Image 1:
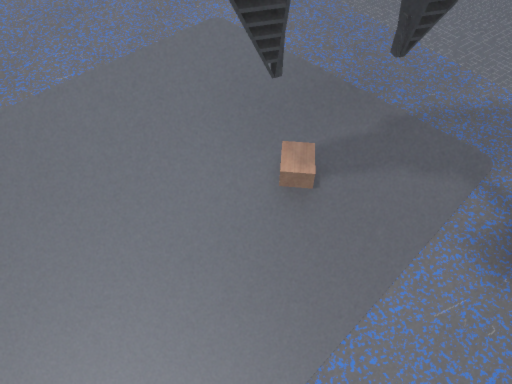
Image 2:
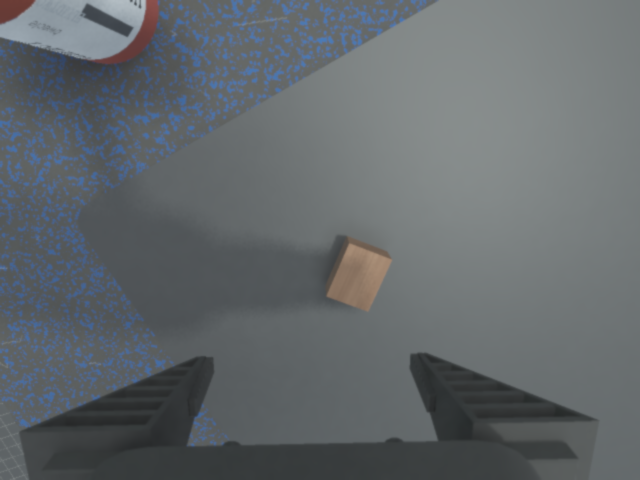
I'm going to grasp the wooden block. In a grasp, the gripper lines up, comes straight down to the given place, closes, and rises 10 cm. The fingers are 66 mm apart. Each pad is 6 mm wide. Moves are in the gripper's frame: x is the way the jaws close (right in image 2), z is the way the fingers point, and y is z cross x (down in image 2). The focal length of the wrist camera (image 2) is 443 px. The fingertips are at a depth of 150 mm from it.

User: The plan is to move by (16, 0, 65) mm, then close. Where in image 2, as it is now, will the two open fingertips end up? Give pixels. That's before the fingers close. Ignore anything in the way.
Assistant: (276, 292) and (413, 290)

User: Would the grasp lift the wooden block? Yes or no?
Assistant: Yes

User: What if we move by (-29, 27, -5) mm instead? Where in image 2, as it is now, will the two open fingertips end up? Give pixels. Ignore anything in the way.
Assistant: (130, 443) and (324, 439)

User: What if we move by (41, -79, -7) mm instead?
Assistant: (339, 120) and (576, 118)

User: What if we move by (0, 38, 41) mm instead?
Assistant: (238, 391) and (385, 389)
